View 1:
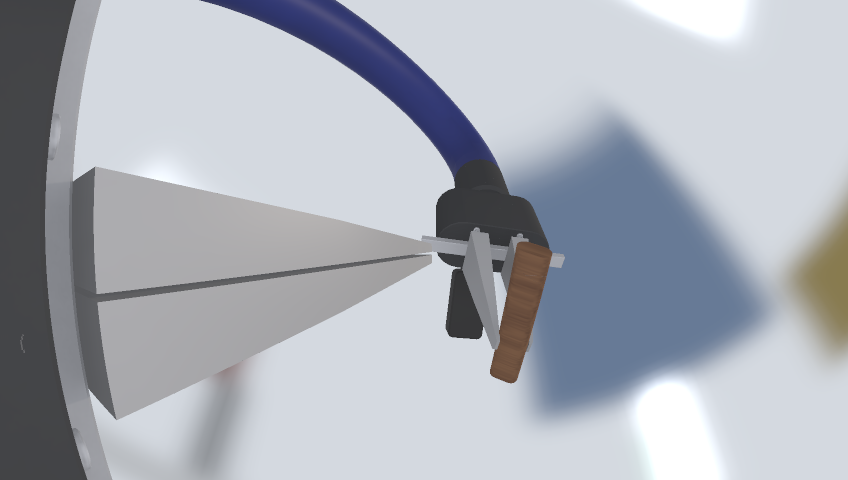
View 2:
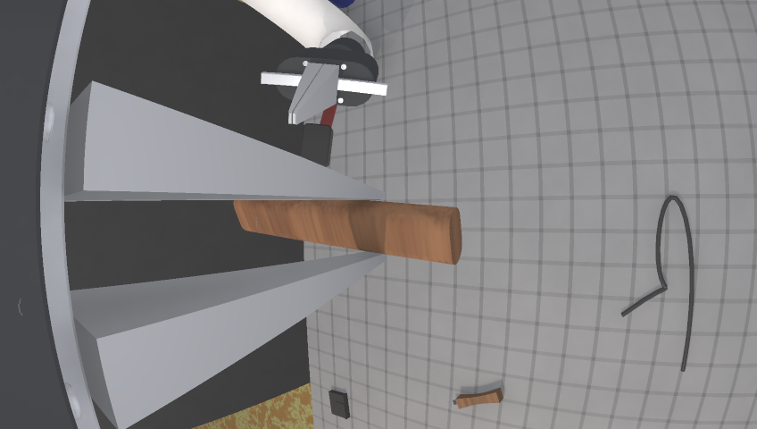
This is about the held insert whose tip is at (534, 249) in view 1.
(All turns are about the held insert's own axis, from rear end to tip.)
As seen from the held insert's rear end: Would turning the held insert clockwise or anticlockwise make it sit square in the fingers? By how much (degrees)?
28° clockwise
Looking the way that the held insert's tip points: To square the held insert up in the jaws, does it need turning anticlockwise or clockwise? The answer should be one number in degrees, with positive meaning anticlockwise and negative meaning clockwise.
-28
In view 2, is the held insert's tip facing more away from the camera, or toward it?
away
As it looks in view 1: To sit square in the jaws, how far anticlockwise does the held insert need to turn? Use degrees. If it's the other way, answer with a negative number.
+28
